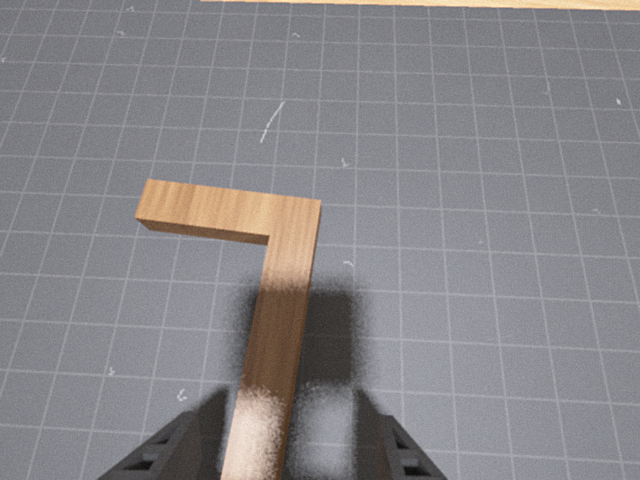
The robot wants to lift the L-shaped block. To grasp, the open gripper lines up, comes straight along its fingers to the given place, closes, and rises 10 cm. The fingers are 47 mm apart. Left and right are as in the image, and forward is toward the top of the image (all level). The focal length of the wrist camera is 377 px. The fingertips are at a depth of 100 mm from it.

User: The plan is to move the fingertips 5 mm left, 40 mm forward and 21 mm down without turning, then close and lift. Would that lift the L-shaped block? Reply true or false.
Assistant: false

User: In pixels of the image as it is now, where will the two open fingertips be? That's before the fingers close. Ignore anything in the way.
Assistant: (218, 300) and (350, 301)

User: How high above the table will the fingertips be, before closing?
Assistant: 21 mm
